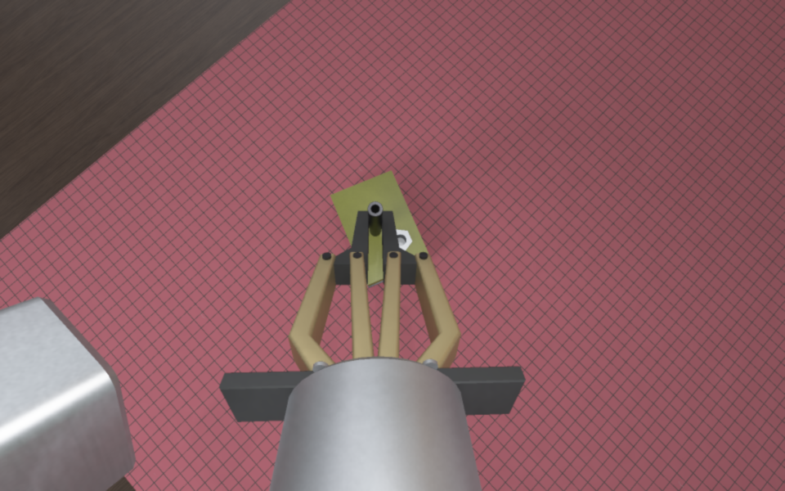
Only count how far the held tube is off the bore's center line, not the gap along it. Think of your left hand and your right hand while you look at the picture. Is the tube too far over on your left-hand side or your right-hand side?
It's too far over on the left-hand side.

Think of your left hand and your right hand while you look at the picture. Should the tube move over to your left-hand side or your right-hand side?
It should move over to the right-hand side.

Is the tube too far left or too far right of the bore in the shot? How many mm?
Left, 18.1 mm

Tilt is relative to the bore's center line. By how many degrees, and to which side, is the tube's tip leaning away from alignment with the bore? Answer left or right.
2 degrees, left

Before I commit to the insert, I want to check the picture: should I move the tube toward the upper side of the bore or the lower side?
Move it toward the lower side in the picture.

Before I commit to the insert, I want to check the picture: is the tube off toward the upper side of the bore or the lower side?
It's off toward the upper side in the picture.
